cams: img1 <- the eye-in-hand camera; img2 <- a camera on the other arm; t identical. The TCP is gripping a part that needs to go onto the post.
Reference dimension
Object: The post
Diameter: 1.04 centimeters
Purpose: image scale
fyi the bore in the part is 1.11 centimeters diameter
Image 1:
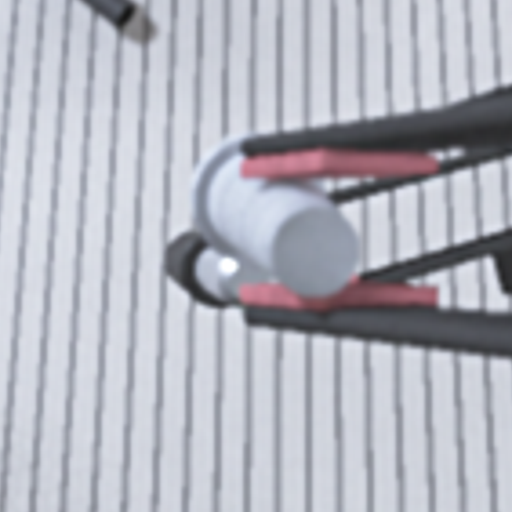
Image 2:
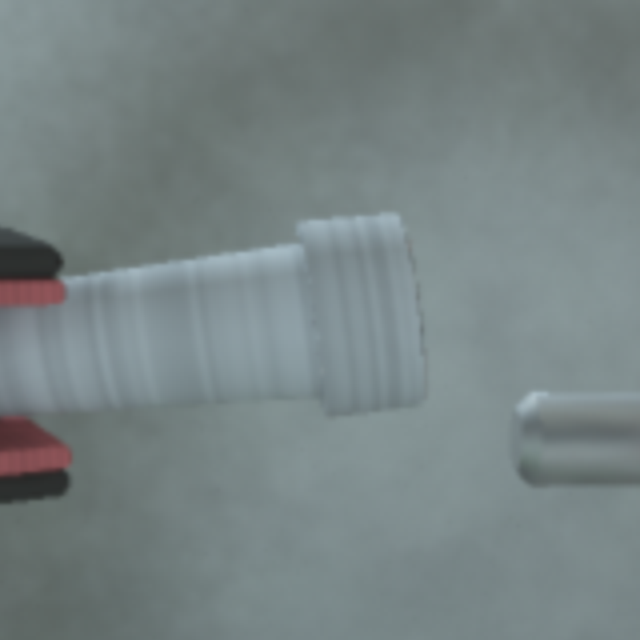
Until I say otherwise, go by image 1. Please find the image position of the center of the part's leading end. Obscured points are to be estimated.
[253, 195]
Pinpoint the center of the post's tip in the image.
[249, 280]
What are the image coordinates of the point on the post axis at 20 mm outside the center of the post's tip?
[264, 286]
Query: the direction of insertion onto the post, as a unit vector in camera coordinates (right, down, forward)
[-0.10, 0.03, 0.99]
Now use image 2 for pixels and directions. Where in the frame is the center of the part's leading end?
[410, 310]
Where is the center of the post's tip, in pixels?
[515, 439]
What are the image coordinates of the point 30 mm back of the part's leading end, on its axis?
[100, 342]
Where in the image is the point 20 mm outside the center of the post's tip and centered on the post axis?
[326, 439]
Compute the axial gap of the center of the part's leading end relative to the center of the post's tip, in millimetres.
11.7 mm
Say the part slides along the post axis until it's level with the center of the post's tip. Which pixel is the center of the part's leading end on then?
[521, 314]
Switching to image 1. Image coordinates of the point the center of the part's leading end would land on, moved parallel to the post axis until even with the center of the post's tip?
[245, 197]
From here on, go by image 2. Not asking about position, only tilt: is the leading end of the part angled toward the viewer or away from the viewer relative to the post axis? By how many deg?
Toward, 1 degree
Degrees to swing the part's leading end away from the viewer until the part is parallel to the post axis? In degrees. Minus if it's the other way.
1
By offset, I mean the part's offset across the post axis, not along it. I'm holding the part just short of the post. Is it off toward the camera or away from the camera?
It's off toward the camera.
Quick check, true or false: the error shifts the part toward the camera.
True
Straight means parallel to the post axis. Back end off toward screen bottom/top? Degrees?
Toward screen bottom, 8°
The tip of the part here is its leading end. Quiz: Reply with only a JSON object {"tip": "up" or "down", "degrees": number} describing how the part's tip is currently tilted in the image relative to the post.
{"tip": "up", "degrees": 8}
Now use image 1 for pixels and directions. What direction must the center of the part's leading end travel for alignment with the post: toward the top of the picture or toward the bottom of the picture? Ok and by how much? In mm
Down, 13.8 mm
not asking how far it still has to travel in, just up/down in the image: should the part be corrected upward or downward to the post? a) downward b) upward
a
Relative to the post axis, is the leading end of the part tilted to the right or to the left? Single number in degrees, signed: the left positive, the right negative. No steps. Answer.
0
